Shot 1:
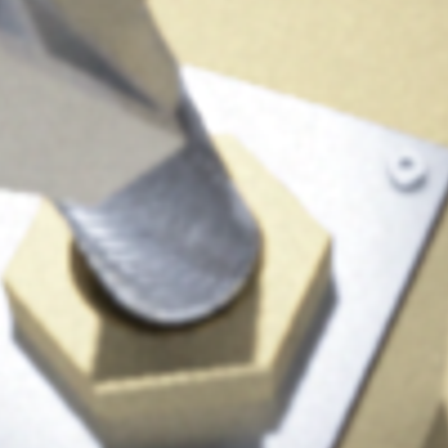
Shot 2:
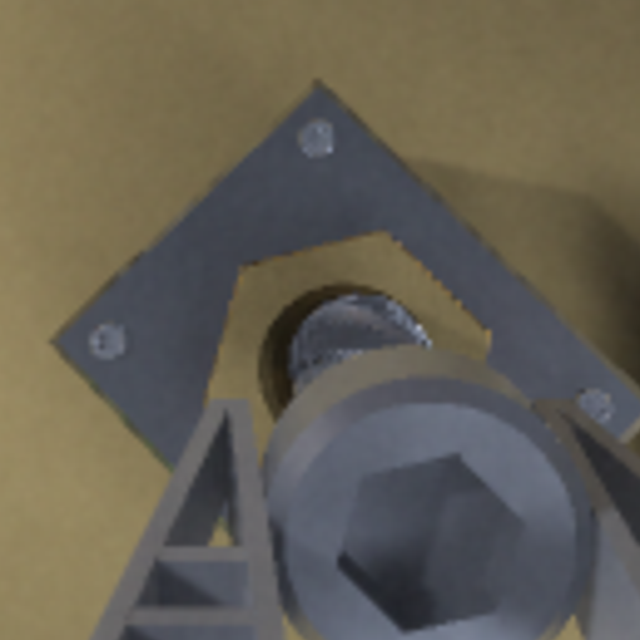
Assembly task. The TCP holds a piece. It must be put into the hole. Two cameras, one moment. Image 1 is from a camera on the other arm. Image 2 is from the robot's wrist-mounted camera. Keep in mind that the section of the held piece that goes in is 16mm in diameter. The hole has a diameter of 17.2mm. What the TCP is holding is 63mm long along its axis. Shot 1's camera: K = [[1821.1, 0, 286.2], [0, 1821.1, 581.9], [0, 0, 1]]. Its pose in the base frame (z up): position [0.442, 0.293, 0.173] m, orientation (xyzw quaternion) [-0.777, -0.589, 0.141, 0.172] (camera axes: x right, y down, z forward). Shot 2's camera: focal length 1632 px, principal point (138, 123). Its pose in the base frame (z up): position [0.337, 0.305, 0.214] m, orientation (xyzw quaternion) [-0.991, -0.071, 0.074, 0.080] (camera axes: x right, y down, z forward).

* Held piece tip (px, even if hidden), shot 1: (180, 249)
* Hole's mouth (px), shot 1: (166, 252)
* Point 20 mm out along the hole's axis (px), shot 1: (149, 118)
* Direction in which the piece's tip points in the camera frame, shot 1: [0.20, 0.26, 0.94]
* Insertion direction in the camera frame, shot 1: [0.02, 0.43, 0.90]
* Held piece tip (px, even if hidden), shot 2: (359, 361)
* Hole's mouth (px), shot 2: (345, 370)
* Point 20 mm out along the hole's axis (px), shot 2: (343, 366)
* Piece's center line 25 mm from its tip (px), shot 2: (380, 417)
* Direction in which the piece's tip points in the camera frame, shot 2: [0.05, -0.07, 1.00]
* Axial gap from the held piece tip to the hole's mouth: 1.9 mm
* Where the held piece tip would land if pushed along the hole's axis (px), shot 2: (359, 361)
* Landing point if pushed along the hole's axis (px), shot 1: (181, 260)
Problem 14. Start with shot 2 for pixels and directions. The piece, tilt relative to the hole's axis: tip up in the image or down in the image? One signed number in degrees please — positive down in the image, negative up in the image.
-14
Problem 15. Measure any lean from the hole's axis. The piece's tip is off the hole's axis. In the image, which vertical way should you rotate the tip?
Down
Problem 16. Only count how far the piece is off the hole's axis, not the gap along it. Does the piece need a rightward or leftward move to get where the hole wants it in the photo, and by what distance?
Leftward, 1.5 mm
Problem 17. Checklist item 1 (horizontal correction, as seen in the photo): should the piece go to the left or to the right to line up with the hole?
Left
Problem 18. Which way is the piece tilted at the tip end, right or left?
Left
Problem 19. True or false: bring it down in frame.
True
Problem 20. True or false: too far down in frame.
False
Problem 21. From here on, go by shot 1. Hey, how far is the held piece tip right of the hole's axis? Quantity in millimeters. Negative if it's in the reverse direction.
+1.4
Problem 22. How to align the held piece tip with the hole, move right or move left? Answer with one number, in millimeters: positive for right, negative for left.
-1.4
